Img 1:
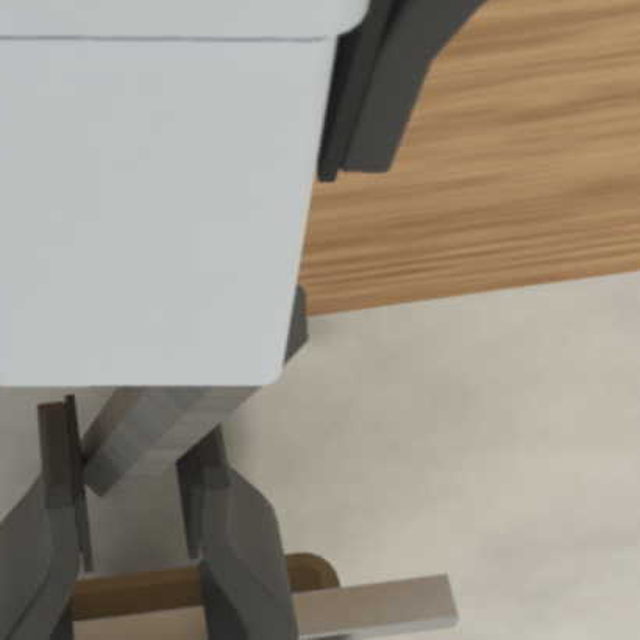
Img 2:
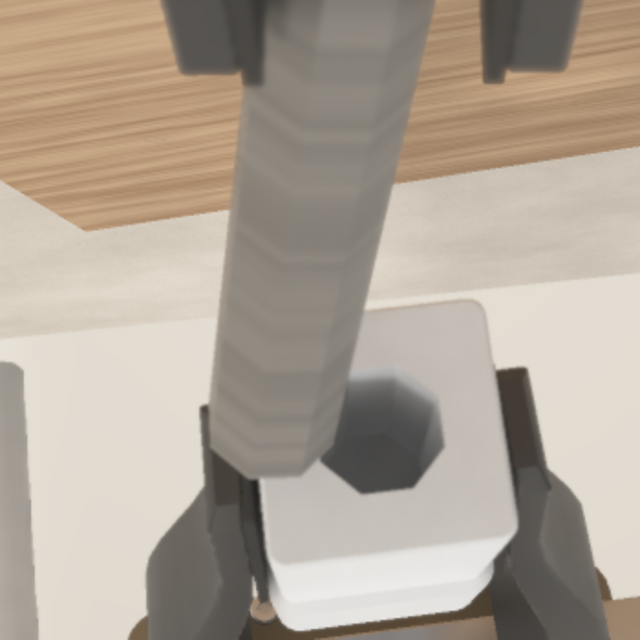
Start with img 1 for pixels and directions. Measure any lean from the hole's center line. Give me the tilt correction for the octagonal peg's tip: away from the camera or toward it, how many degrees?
Away from the camera, 18.3°

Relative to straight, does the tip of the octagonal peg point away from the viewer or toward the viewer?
toward

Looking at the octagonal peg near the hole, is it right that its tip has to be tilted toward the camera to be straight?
No

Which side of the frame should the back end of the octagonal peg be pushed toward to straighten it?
Right

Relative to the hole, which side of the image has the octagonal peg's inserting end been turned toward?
Right

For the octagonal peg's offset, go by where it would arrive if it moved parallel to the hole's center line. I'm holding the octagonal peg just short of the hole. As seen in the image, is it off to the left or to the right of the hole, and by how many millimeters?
To the right, 11 mm

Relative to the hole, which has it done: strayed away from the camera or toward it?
away
